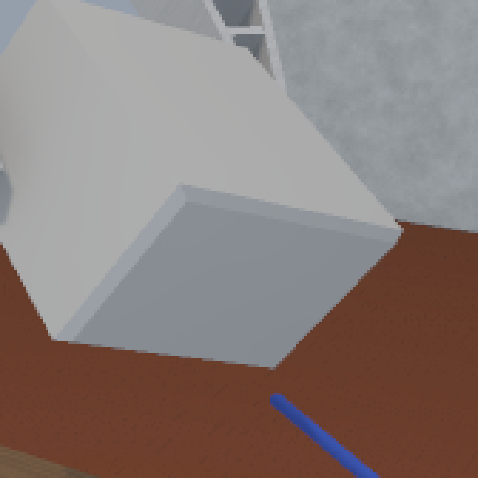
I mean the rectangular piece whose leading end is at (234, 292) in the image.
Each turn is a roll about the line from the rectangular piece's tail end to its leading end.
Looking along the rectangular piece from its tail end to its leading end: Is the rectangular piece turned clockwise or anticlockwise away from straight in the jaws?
anticlockwise
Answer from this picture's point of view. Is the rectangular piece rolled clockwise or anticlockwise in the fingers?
clockwise
